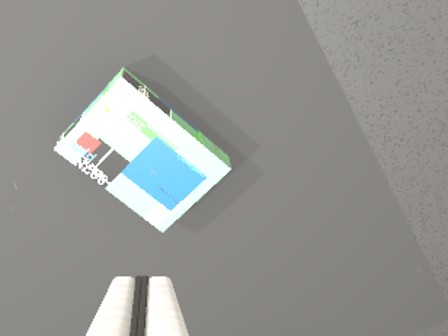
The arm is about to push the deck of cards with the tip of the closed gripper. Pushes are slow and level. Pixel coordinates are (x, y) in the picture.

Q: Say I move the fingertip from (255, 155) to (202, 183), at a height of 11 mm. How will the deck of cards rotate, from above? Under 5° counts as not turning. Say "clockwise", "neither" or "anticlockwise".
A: clockwise

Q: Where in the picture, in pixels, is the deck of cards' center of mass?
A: (143, 152)

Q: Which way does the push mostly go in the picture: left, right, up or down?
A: left
